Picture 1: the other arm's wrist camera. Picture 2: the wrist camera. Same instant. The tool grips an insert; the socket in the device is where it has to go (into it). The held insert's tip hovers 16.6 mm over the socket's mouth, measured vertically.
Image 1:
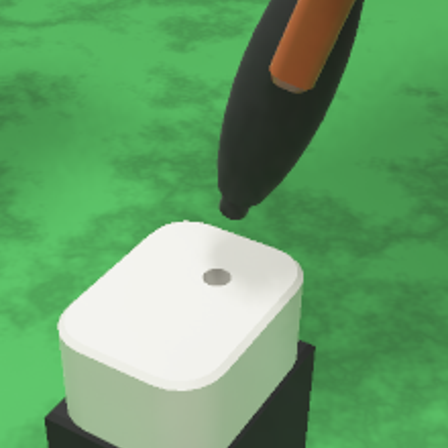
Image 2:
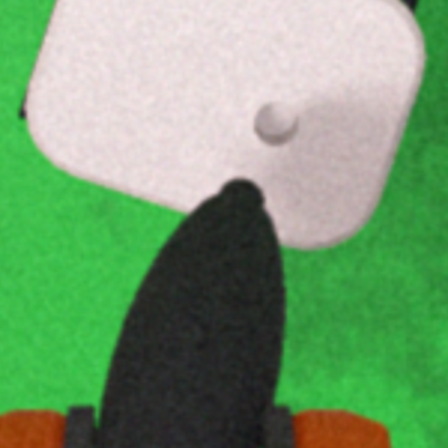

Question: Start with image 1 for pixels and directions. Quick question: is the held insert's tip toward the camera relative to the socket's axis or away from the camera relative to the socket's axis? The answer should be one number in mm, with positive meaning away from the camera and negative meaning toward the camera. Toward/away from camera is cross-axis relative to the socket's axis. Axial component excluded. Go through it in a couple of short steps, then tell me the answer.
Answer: Image 1: leading end at (232, 209), socket at (216, 277)
Image 2: leading end at (241, 197), socket at (276, 123)
Let g be the gap along the axis, d the offset away from image 1's camera, and s the offset to the right in image 1
s ≈ 2.2 mm
In image 1 it looks 10.2 mm out along the axis: 0.79 g + 0.62 d - 0.01 s = 10.2
In image 2 it looks -4.8 mm across the axis (right is positive): 1.0 d - 0.05 s = -4.8
Solving: g = 16.6 mm, d = -4.7 mm
Answer: -4.7
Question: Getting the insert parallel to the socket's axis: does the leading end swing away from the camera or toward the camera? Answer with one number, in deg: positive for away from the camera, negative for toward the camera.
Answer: -14
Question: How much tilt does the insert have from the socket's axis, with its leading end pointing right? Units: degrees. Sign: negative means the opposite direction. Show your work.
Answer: Leading end at (232, 209)
20 mm back along its center line: (273, 112)
If it were straight, that would be at (236, 86)
The difference has a component of 37.1 px right
At about 7.47 px/mm, that's 37.1 / 7.47 = 5.0 mm
Its tail end leans asin(5.0 / 20) = 14° that way, so its leading end points left
Answer: -14
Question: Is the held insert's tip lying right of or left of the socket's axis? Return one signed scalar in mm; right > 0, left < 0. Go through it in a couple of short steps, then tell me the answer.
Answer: Leading end at (232, 209), socket at (216, 277)
Gap along the axis ≈ 16.6 mm
Pushed straight in, it lands at (230, 296)
Its miss has a component of 14.0 px right
Scale that way ≈ 6.23 px/mm
Offset = 14.0 / 6.23 = 2.2 mm
Answer: 2.2
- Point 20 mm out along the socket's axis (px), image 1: (218, 172)
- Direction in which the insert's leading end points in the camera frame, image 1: [-0.23, 0.57, 0.79]
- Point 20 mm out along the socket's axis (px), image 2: (288, 173)
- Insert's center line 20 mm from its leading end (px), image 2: (206, 328)
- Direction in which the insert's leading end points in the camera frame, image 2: [0.18, -0.34, 0.92]
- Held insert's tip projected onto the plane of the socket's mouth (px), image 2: (235, 153)
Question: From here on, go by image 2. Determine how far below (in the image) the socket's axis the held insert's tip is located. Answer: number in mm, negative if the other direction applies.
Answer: 3.1
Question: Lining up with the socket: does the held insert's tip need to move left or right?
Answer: Right
